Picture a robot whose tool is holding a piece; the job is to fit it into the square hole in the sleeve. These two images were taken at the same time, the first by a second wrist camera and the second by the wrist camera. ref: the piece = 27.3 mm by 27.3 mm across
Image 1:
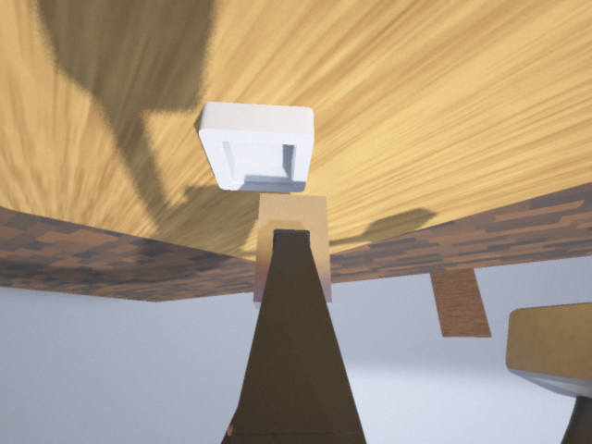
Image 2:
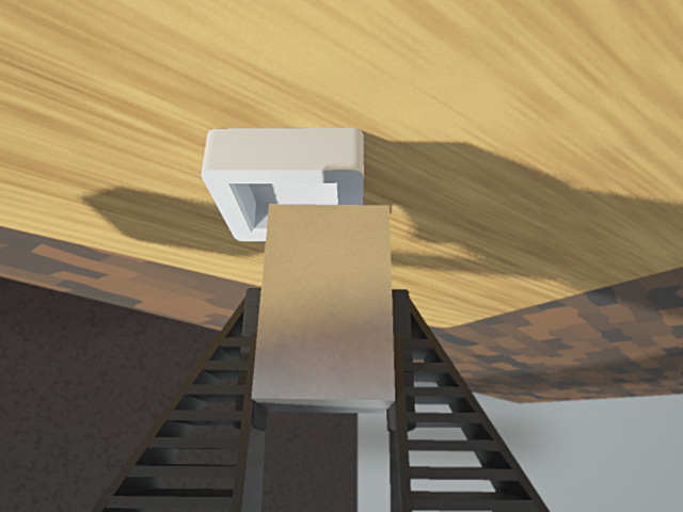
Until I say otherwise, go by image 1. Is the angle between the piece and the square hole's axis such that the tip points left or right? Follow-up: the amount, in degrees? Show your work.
Tip at (291, 209)
10 mm back along its center line: (291, 229)
If it were straight, that would be at (290, 229)
The difference has a component of 0.1 px right
At about 2.26 px/mm, that's 0.1 / 2.26 = 0.0 mm
Its back end leans asin(0.0 / 10) = 0° that way
So: 0 degrees
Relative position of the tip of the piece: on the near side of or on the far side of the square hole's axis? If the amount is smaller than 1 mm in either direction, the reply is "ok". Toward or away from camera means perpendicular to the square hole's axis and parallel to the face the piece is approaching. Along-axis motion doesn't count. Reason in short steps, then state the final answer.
Image 1: tip at (291, 209), square hole at (260, 166)
Image 2: tip at (330, 231), square hole at (290, 210)
Let g be the gap along the axis, d the offset away from image 1's camera, and s the offset to the right in image 1
s ≈ 14.5 mm
In image 1 it looks 17.8 mm out along the axis: 0.82 g + 0.57 d - 0.04 s = 17.8
In image 2 it looks 10.3 mm across the axis (right is positive): 0.99 d - 0.13 s = 10.3
Solving: g = 13.9 mm, d = 12.3 mm
So: far side
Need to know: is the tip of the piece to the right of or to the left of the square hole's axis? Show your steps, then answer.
Tip at (291, 209), square hole at (260, 166)
Gap along the axis ≈ 14.0 mm
Pushed straight in, it lands at (291, 183)
Its miss has a component of 32.0 px right
Scale that way ≈ 2.21 px/mm
Offset = 32.0 / 2.21 = 14.5 mm
So: right
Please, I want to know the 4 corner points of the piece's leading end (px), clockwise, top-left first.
(260, 193), (326, 196), (315, 222), (262, 220)
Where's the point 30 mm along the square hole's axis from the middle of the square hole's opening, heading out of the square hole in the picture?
(255, 231)
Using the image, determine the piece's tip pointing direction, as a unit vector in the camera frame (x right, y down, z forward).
[0.00, -0.92, 0.40]
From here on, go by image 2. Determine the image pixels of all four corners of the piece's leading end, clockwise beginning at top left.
(268, 203), (389, 205), (380, 254), (283, 252)
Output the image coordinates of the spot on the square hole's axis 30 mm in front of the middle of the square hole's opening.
(284, 308)
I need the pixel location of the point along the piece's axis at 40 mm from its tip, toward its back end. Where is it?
(325, 394)
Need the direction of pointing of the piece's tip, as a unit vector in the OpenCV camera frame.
[0.02, -0.92, 0.40]
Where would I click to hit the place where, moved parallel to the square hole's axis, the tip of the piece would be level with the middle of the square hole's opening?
(331, 184)
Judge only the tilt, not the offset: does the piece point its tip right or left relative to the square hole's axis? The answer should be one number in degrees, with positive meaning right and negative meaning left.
0
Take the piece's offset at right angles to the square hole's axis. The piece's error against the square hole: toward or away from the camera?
Toward
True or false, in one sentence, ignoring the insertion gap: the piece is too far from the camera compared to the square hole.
False, it is not too far from the camera.
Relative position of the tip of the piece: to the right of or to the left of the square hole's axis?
right
